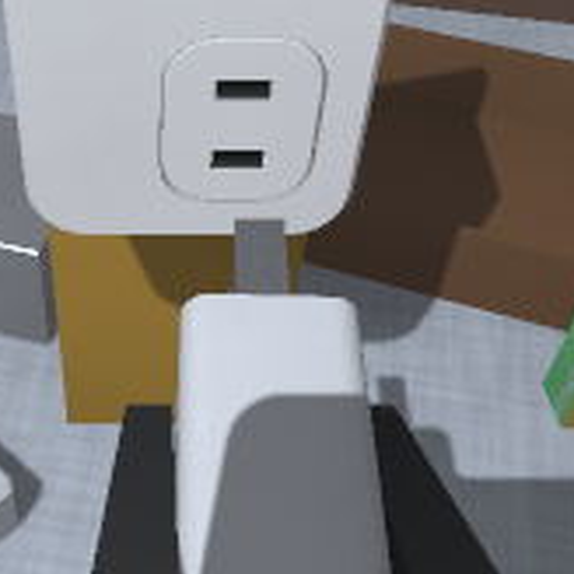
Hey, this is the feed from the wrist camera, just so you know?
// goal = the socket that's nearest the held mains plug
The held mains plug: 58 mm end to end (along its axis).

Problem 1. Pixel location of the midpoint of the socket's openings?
(240, 126)

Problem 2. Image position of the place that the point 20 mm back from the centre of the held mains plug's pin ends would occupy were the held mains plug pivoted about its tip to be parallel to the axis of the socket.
(265, 375)

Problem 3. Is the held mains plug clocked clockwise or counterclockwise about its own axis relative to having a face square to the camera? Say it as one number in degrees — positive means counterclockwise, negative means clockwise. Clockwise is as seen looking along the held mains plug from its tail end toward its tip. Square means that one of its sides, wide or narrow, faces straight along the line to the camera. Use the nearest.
-7

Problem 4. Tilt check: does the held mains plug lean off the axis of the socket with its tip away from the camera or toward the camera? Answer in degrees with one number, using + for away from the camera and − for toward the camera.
1

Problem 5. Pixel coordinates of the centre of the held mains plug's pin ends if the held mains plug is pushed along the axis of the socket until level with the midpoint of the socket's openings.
(241, 114)

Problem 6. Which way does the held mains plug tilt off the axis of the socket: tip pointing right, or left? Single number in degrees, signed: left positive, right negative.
-2

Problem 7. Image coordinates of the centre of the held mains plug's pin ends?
(254, 258)

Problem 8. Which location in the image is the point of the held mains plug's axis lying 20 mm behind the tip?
(259, 374)

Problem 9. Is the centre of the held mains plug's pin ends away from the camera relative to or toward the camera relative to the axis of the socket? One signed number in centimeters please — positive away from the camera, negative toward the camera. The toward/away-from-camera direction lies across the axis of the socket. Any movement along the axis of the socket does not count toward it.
-0.22

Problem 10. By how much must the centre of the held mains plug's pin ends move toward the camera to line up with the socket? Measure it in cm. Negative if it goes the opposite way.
-0.22

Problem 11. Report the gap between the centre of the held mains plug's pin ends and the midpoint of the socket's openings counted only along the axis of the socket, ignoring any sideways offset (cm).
3.06

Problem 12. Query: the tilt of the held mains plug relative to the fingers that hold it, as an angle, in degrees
21

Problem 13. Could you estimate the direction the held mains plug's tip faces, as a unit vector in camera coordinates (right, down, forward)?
[0.04, -0.79, 0.61]

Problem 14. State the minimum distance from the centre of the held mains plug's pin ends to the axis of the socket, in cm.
0.22
